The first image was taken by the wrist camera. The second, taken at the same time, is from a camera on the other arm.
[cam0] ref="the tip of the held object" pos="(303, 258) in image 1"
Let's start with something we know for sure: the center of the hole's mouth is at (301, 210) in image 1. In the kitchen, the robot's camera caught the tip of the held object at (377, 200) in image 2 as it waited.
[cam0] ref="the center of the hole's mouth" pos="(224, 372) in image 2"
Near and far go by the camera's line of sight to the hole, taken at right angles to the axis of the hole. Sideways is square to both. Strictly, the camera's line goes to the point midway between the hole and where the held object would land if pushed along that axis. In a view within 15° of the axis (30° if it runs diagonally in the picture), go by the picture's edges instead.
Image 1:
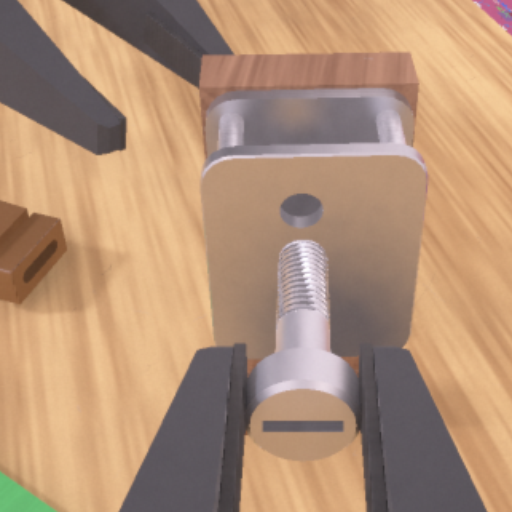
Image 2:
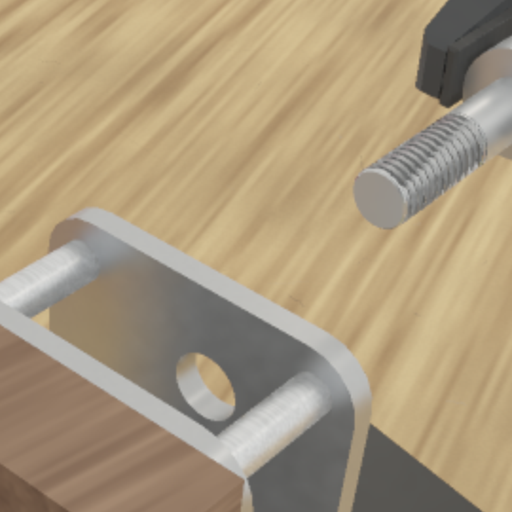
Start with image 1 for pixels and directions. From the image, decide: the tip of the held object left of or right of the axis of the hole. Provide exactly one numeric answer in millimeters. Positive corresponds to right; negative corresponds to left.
-0.2

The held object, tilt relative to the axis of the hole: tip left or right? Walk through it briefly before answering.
Tip at (303, 258)
30 mm back along its center line: (303, 398)
If it were straight, that would be at (311, 408)
The difference has a component of 7.8 px left
At about 7.52 px/mm, that's 7.8 / 7.52 = 1.0 mm
Its tail end leans asin(1.0 / 30) = 2° that way, so its tip points right
So: right

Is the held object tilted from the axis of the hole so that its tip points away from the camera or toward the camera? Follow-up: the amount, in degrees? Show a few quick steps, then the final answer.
Tip at (303, 258)
30 mm back along its center line: (303, 398)
If it were straight, that would be at (311, 408)
The difference has a component of 9.7 px toward the camera
At about 4.85 px/mm, that's 9.7 / 4.85 = 2.0 mm
Its tail end leans asin(2.0 / 30) = 4° that way, so its tip points away from the camera
So: away, 4 deg

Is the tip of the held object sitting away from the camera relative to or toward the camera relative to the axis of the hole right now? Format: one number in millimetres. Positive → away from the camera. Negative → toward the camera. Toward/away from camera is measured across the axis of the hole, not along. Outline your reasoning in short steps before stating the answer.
Image 1: tip at (303, 258), hole at (301, 210)
Image 2: tip at (377, 200), hole at (224, 372)
Let g be the gap along the axis, d the offset away from image 1's camera, and s the offset to the right in image 1
s ≈ -0.2 mm
In image 1 it looks 7.6 mm out along the axis: 0.62 g + 0.78 d = 7.6
In image 2 it looks 26.3 mm out along the axis: 0.78 g - 0.53 d - 0.33 s = 26.3
Solving: g = 26.1 mm, d = -11.0 mm
So: -11.0

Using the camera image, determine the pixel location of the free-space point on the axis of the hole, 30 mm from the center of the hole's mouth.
(308, 324)

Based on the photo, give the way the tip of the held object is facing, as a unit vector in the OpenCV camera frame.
[0.00, -0.57, 0.82]

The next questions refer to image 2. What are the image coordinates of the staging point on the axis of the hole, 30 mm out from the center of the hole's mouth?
(377, 261)

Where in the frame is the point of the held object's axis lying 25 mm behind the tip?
(497, 116)

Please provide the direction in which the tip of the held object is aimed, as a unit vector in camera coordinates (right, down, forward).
[-0.67, 0.52, -0.53]

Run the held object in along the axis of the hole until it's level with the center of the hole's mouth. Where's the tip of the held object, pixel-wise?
(238, 295)

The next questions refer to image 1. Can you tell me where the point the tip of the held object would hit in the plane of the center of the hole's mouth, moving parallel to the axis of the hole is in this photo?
(297, 163)

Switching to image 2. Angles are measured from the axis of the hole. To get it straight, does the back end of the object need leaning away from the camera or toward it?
Away from the camera

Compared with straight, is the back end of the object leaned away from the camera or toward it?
Toward the camera

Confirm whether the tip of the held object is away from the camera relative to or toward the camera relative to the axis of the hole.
toward
